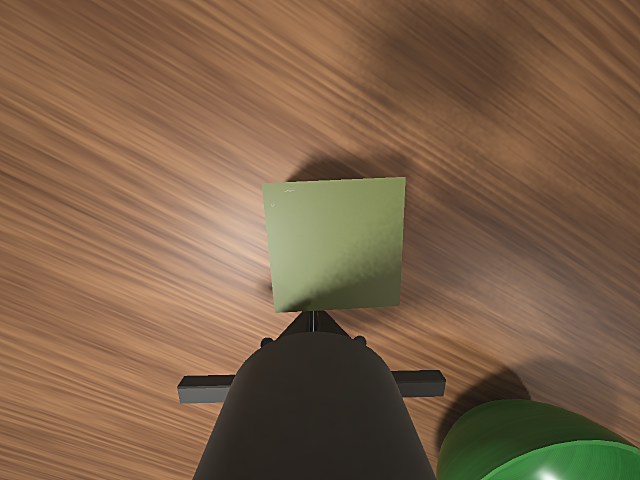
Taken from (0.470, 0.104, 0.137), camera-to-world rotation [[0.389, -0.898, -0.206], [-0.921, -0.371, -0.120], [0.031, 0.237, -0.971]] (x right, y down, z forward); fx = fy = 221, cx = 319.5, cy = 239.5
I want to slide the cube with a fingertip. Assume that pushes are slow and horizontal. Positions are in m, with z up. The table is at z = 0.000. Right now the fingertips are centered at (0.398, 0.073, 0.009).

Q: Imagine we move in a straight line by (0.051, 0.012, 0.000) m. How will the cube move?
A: It slides along with almost no turn.
